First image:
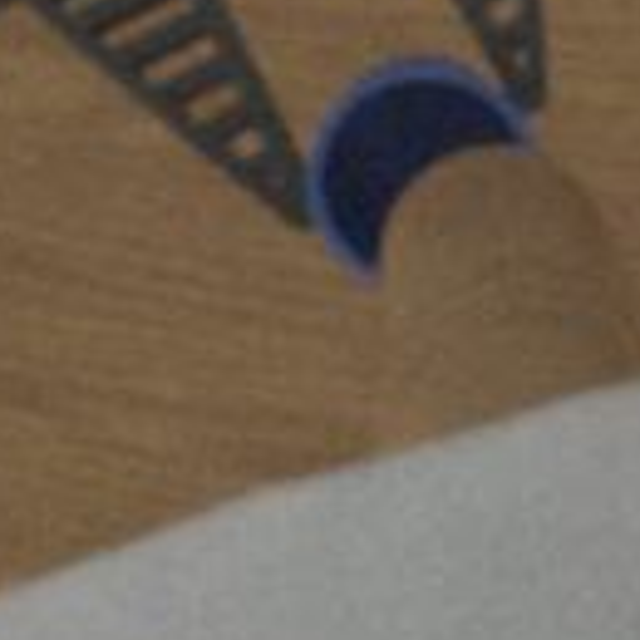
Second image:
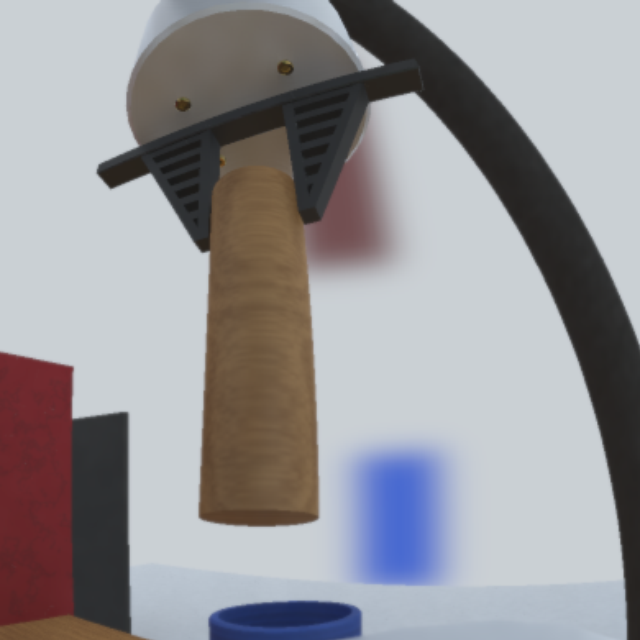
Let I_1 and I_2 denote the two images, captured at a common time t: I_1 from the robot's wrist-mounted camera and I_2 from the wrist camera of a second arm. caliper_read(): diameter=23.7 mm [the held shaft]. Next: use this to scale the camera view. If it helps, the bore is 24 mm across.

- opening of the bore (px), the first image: [423, 179]
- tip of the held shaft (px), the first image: [496, 253]
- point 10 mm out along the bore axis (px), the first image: [424, 188]
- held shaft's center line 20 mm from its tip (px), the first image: [510, 317]
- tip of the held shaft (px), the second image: [258, 519]
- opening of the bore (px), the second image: [285, 613]
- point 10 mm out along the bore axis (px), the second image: [284, 558]
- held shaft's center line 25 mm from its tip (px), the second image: [259, 400]
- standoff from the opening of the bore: 17.4 mm
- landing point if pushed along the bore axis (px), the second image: [260, 605]
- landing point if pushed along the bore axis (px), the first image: [487, 230]

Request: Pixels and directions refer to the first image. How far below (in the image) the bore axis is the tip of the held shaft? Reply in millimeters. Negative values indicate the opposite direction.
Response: 6.3

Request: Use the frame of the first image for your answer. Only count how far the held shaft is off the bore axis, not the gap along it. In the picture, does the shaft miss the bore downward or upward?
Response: It misses downward in the picture.

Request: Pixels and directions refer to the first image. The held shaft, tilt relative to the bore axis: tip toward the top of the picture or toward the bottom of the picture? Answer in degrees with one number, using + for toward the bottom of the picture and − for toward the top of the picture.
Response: -9

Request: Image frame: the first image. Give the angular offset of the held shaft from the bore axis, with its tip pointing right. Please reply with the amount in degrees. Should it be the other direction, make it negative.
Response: -1

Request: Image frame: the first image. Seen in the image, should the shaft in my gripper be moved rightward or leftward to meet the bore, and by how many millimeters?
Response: Leftward, 7.4 mm

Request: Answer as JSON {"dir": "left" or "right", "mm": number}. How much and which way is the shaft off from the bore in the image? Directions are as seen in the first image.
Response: {"dir": "right", "mm": 7.4}

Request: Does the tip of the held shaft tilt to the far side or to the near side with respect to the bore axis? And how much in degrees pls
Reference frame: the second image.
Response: 8° to the near side

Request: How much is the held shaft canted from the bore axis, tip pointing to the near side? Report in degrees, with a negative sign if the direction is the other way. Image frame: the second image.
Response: 8
